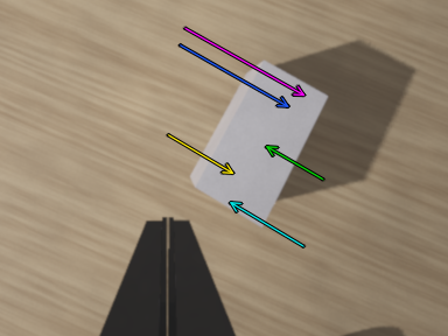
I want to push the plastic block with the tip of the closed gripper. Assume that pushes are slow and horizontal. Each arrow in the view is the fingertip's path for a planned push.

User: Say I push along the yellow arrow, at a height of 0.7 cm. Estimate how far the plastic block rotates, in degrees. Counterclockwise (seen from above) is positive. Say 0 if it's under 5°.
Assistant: 44
